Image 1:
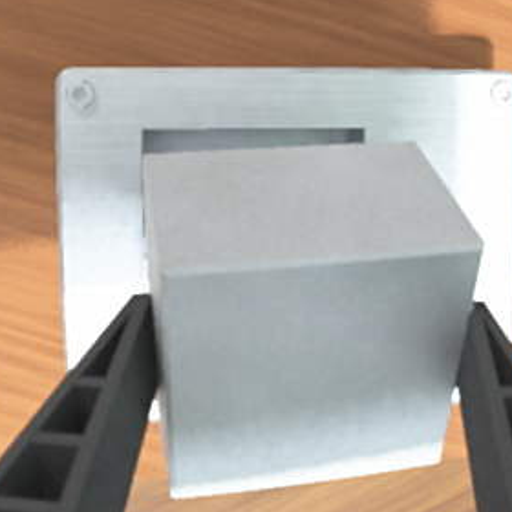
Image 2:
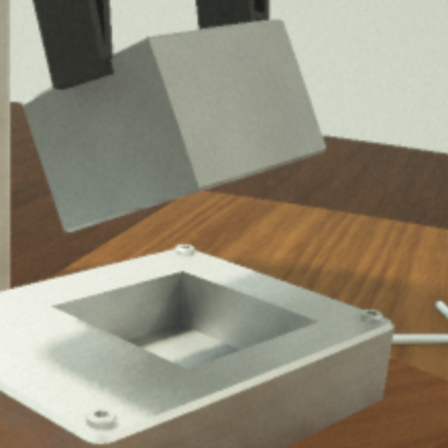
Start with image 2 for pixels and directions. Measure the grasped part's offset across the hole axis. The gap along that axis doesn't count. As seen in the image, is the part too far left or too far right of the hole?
Too far right

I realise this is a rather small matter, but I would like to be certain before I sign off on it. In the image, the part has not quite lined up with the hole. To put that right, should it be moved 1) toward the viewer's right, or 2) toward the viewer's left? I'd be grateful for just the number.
2

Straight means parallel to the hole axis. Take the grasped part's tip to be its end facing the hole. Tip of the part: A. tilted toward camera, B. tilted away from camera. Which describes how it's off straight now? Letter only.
A

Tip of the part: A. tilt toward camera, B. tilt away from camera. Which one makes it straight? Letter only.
B

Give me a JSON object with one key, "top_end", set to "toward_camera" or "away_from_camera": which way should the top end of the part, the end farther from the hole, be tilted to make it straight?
{"top_end": "toward_camera"}

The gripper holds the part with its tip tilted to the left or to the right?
The tip is tilted to the right.

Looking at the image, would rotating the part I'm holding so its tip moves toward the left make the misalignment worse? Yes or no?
No

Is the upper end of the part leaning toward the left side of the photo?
Yes

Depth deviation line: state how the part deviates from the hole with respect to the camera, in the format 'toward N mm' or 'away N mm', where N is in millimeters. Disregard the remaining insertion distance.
toward 1.3 mm

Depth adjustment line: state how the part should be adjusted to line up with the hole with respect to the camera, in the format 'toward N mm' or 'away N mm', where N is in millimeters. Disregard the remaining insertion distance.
away 1.3 mm
